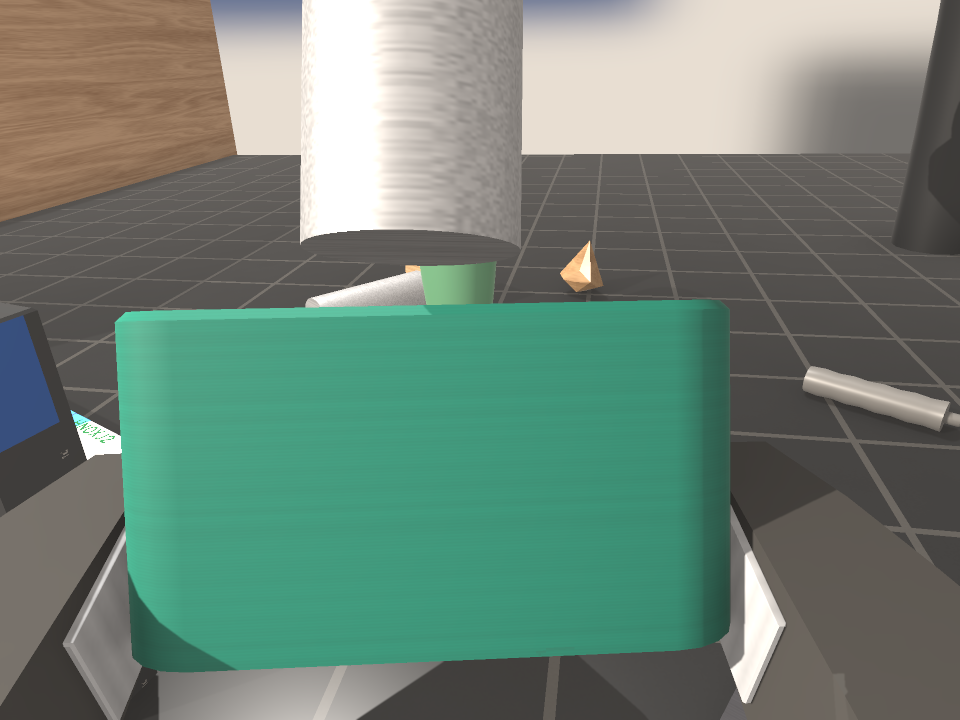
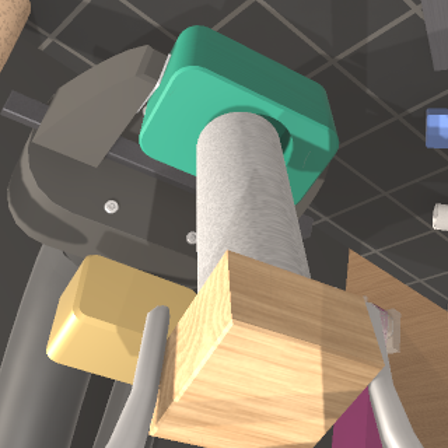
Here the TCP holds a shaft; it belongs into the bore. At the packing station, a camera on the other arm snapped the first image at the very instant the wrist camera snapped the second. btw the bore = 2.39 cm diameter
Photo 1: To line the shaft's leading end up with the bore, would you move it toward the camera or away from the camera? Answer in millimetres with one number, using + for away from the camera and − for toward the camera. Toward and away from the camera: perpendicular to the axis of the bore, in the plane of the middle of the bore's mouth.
-1.9

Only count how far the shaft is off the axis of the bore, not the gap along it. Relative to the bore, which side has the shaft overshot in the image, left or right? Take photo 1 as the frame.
Left

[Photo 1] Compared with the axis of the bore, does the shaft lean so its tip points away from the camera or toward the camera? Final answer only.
Toward

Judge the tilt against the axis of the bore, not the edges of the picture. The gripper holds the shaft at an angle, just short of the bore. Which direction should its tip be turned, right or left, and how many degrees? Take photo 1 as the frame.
Right, 2 degrees
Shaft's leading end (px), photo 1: [412, 250]
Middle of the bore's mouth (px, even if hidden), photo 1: [468, 308]
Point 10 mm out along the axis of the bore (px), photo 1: [465, 214]
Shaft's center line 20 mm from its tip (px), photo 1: [414, 66]
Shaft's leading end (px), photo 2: [238, 148]
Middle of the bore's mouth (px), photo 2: [253, 148]
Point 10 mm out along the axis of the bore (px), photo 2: [254, 168]
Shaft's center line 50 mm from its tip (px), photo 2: [252, 272]
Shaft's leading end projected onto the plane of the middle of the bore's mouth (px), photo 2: [238, 135]
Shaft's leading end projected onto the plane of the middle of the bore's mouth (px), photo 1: [413, 310]

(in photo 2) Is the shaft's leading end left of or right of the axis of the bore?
Left

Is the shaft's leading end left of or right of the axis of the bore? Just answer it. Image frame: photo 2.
Left
